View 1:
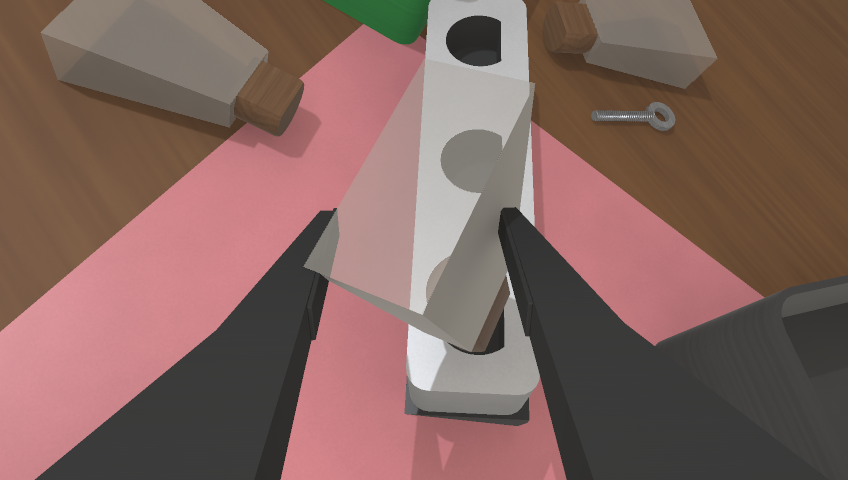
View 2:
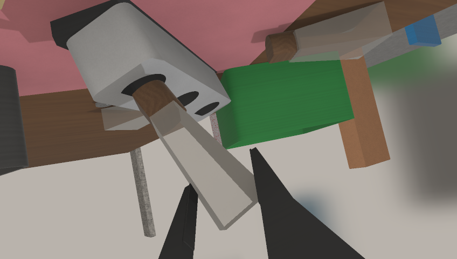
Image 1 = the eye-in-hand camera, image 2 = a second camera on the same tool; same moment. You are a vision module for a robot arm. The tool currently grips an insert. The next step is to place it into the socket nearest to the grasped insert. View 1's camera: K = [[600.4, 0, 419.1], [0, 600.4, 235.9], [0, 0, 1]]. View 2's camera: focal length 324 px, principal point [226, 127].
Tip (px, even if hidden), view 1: [477, 315]
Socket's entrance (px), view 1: [477, 312]
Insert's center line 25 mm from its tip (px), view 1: [465, 282]
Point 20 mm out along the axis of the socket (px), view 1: [482, 288]
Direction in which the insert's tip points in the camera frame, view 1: [0.21, 0.45, 0.87]
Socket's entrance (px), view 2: [143, 88]
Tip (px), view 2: [145, 94]
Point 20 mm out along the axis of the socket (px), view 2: [160, 120]
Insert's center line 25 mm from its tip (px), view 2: [174, 130]
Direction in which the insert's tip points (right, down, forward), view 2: [-0.64, -0.75, 0.19]
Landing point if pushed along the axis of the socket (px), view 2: [141, 87]
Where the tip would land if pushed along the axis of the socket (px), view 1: [476, 320]
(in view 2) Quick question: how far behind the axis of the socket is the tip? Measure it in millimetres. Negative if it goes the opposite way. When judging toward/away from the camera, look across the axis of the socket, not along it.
-2.3
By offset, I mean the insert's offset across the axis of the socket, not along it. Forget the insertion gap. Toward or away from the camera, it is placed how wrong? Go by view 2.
Too much toward the camera
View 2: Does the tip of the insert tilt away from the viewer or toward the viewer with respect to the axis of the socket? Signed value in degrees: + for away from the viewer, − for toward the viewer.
4
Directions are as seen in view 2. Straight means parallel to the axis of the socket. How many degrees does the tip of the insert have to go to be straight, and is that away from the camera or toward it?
4°, toward the camera
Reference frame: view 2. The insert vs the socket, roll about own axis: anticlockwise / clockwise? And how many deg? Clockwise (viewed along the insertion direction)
23° clockwise
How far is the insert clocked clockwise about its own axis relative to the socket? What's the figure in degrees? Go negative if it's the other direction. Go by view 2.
23
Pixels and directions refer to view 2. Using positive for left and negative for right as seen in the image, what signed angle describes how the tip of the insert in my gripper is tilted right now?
11°
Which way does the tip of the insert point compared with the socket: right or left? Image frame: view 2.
Left
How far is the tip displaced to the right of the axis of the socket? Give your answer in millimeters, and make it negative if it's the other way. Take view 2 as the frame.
-0.7
